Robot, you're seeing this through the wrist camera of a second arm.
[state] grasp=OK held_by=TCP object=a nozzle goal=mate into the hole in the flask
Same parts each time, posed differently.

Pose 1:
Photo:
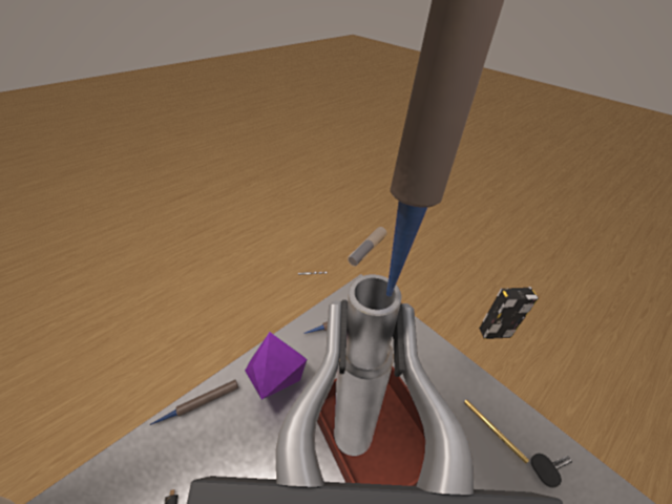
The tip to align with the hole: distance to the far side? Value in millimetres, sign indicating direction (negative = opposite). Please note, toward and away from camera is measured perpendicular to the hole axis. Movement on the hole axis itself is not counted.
+0.9

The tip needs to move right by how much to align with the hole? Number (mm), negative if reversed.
-4.3

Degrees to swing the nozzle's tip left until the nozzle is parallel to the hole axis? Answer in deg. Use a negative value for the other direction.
-3.2

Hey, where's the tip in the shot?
[388, 294]

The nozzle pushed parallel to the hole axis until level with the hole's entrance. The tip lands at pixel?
[388, 298]

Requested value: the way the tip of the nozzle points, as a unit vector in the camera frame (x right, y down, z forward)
[-0.12, 0.84, 0.53]

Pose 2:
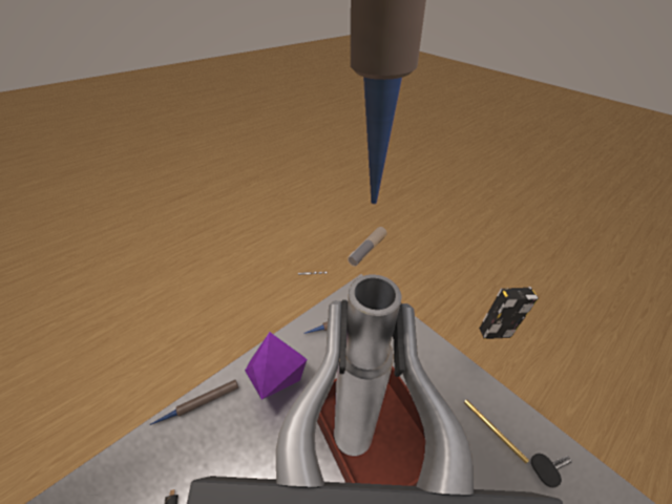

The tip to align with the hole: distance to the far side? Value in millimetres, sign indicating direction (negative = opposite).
-5.9

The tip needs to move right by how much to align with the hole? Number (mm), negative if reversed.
+3.8

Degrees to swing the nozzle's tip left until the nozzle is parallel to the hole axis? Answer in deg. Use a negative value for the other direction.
+2.2

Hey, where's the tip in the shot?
[373, 202]

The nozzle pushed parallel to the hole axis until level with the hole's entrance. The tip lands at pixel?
[365, 277]

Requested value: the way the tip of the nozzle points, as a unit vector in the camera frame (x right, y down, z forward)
[0.02, 0.72, 0.69]

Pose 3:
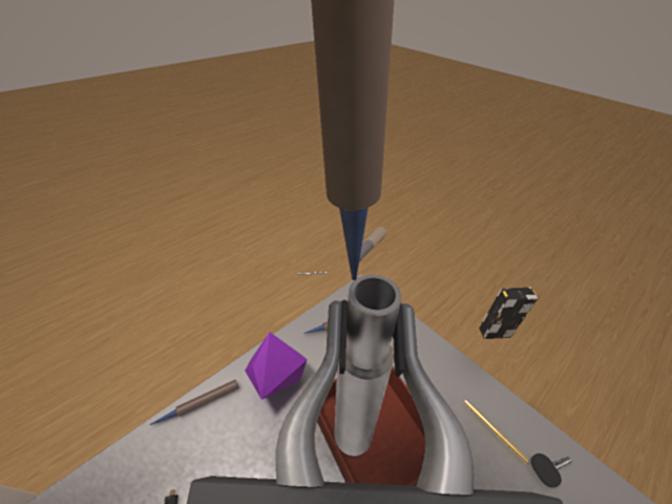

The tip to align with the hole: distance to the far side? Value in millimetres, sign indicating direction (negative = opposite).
-1.9

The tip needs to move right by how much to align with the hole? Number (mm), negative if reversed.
+7.0

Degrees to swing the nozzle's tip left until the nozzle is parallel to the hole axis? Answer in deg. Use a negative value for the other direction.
+3.0

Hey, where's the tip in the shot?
[354, 278]

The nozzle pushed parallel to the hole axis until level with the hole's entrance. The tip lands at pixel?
[353, 285]

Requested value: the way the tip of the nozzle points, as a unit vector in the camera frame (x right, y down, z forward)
[0.04, 0.68, 0.73]

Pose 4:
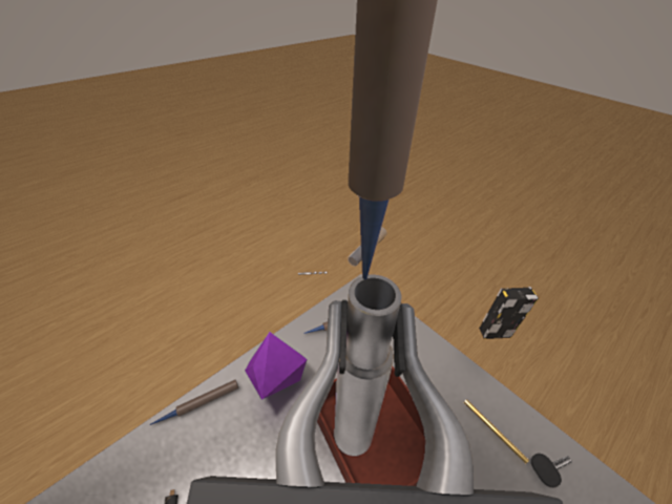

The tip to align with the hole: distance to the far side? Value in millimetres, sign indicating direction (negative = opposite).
-1.0

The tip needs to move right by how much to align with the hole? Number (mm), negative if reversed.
+3.8

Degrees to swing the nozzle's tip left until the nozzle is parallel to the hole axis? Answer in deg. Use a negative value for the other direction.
0.0

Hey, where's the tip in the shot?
[364, 277]

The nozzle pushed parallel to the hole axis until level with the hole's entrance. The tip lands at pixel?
[363, 289]

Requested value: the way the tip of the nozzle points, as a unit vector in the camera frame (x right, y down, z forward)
[-0.02, 0.73, 0.69]

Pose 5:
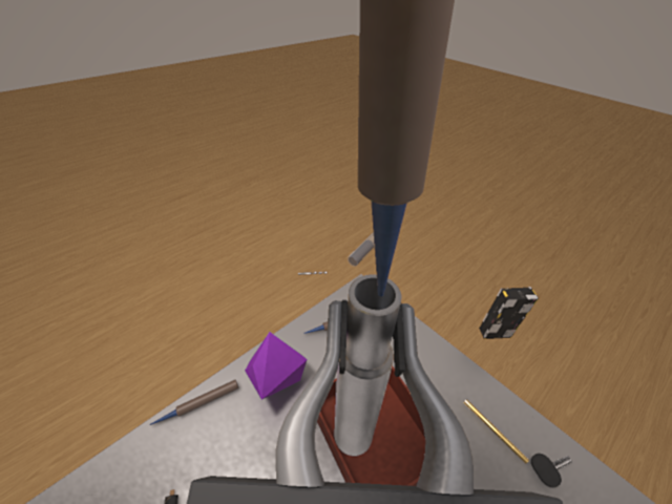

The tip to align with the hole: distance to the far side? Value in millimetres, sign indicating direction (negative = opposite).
+10.0

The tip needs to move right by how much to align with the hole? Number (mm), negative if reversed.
-1.7

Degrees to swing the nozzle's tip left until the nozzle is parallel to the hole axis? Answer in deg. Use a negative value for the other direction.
+3.2

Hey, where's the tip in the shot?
[380, 294]

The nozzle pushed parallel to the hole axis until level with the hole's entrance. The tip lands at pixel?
[376, 320]

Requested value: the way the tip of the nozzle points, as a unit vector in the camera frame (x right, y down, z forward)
[0.03, 0.75, 0.66]

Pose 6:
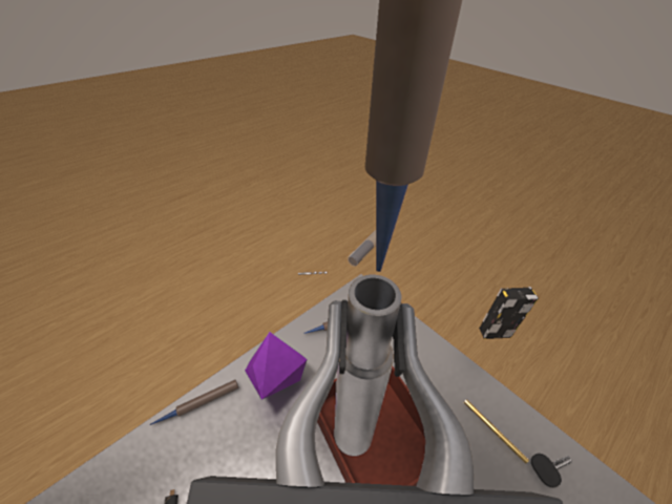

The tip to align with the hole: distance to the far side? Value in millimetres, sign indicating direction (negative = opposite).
0.0

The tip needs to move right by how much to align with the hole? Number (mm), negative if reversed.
0.0

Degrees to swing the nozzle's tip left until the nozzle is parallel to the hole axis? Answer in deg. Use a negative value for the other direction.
0.0

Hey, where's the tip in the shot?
[378, 270]

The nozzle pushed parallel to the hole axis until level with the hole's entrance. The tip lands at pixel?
[375, 293]

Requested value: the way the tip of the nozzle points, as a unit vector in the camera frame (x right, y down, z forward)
[-0.02, 0.73, 0.69]

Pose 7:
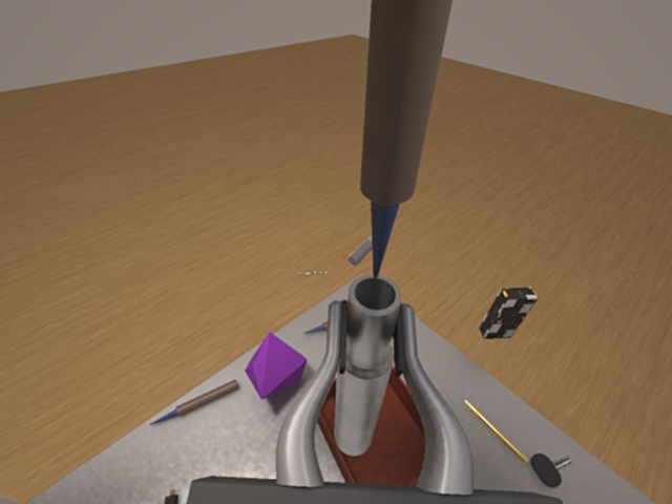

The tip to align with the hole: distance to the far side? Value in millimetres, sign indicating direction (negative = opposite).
-3.9

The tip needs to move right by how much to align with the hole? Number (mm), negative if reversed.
+0.6

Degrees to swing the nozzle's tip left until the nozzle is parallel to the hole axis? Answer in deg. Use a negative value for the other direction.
+0.6

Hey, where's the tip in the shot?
[375, 275]

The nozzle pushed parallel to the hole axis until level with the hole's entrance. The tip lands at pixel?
[374, 283]

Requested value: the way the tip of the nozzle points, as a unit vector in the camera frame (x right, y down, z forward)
[0.00, 0.70, 0.71]

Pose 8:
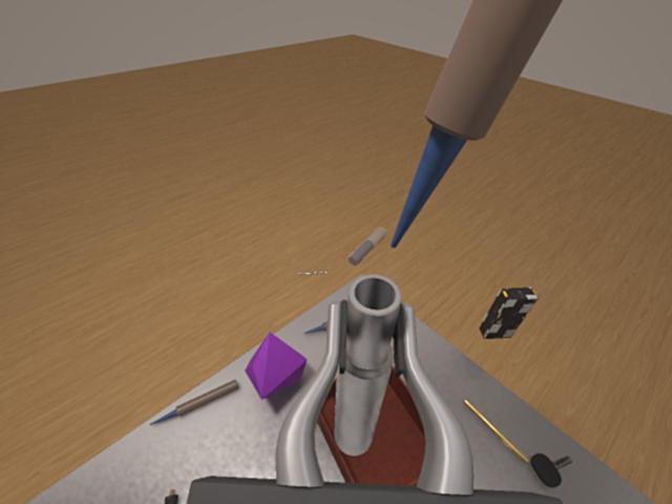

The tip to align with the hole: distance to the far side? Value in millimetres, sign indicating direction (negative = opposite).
+1.7

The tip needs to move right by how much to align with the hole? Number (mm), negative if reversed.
-2.9

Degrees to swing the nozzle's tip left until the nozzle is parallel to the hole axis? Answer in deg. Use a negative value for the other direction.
-13.7

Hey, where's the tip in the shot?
[393, 246]

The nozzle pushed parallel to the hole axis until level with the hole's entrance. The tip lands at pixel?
[383, 298]

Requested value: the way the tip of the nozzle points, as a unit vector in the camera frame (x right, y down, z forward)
[-0.28, 0.75, 0.60]
